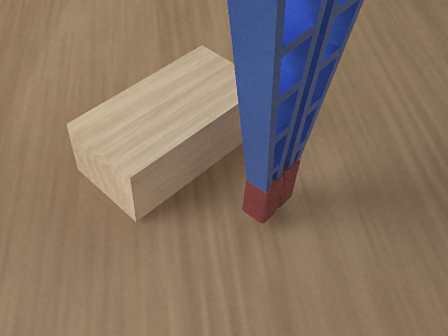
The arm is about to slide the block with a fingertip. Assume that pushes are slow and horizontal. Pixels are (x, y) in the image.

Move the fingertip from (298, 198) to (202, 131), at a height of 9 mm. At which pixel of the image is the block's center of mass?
(171, 126)

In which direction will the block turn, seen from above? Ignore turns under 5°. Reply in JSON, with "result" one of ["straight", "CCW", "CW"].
{"result": "CCW"}
